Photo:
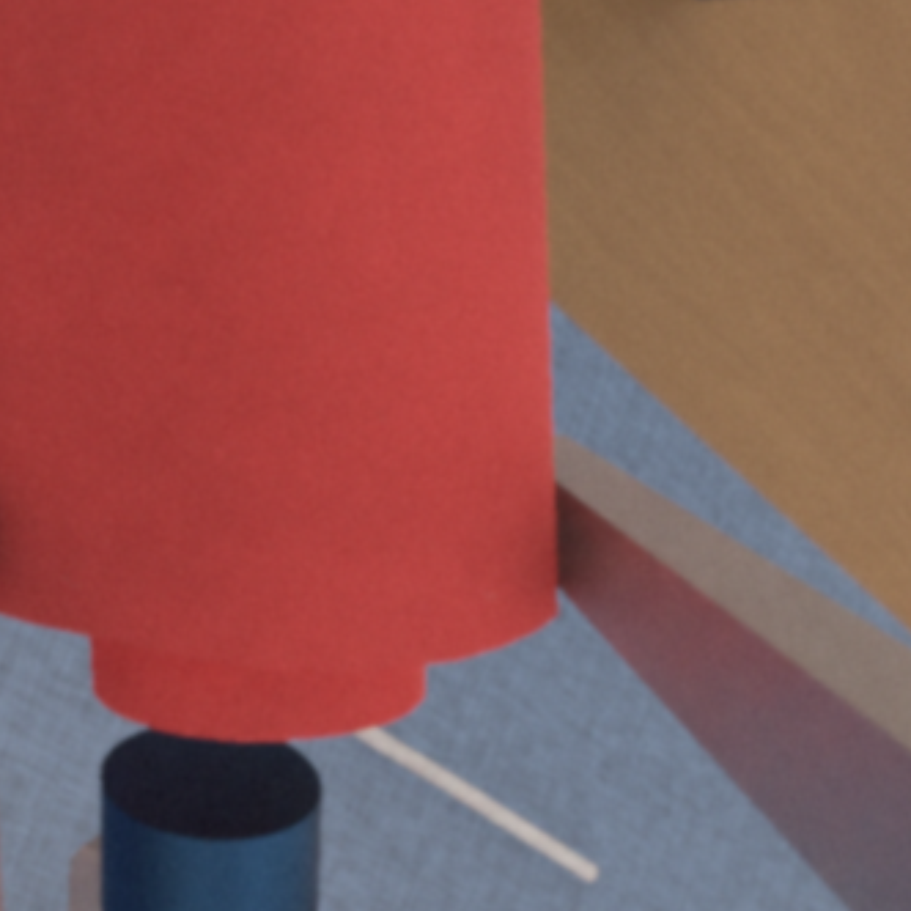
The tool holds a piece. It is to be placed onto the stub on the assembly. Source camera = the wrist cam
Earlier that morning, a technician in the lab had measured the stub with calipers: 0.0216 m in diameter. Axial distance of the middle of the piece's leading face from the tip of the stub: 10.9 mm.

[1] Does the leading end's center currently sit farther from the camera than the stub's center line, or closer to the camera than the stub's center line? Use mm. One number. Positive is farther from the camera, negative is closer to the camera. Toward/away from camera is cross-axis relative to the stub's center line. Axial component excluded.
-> -1.2

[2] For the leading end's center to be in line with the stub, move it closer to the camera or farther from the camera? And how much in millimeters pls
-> farther, 1.2 mm

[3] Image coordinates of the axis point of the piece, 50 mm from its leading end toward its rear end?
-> (232, 165)

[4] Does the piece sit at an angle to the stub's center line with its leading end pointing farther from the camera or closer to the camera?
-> closer

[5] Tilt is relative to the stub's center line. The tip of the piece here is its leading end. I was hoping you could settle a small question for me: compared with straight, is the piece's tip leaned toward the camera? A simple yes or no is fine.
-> Yes

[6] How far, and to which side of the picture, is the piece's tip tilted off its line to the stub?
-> 3° to the right

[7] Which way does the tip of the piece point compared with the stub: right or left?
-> Right

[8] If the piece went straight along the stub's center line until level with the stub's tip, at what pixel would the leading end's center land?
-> (253, 787)

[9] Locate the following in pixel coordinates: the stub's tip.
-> (209, 777)

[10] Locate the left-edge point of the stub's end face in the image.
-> (100, 769)
